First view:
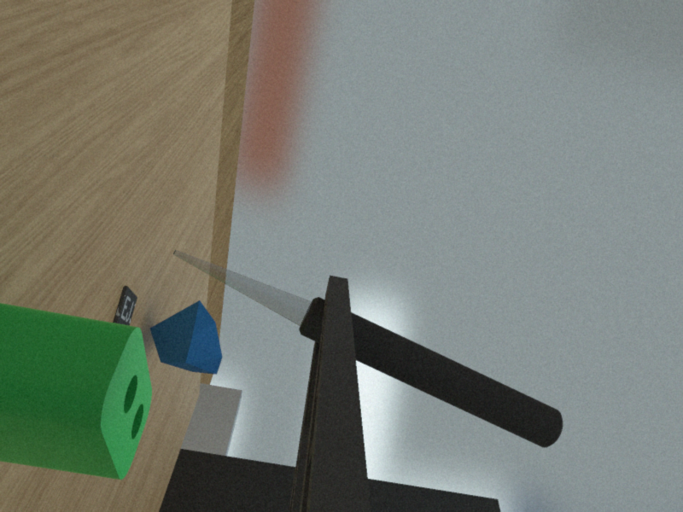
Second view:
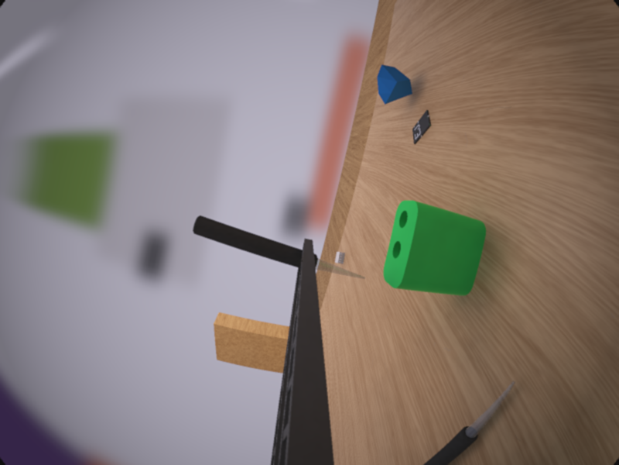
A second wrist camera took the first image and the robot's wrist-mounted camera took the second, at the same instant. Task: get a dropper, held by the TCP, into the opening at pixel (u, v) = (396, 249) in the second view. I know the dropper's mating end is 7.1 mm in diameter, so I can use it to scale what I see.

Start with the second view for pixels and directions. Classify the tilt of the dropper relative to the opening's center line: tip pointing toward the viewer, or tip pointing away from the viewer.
Away
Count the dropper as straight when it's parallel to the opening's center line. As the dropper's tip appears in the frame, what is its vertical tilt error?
Tip tilted down
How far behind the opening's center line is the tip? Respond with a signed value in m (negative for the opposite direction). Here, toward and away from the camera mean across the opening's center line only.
0.0321
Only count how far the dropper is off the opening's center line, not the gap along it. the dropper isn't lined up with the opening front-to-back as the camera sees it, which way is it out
back, away from the camera
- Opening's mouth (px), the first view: [130, 394]
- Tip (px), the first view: [174, 252]
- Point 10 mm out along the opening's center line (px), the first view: [170, 400]
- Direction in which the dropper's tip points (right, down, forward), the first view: [-0.90, -0.43, -0.07]
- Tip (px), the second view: [364, 278]
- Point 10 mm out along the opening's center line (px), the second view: [380, 246]
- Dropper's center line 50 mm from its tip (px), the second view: [294, 257]
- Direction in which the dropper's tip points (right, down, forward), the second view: [0.90, 0.32, 0.29]
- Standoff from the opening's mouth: 0.0043 m
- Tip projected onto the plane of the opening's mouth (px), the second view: [370, 279]
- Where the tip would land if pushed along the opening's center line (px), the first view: [157, 249]
